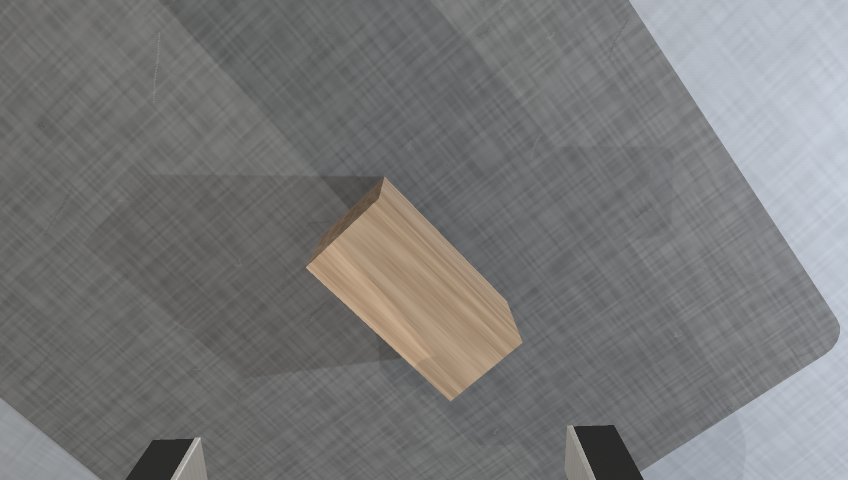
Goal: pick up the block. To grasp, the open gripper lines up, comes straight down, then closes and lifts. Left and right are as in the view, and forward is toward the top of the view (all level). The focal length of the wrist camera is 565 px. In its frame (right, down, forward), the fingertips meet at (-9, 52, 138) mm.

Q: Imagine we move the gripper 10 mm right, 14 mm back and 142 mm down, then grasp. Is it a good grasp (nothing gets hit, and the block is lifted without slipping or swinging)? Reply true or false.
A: true
